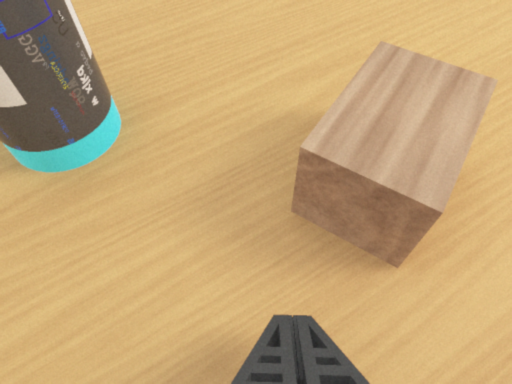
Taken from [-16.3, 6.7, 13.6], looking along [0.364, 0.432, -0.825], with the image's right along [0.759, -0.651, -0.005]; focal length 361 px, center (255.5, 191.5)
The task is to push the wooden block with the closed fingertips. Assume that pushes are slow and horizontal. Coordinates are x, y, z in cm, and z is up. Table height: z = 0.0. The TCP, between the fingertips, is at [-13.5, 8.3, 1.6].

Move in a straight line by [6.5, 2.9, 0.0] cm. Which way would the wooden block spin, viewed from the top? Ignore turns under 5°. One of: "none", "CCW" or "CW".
CW
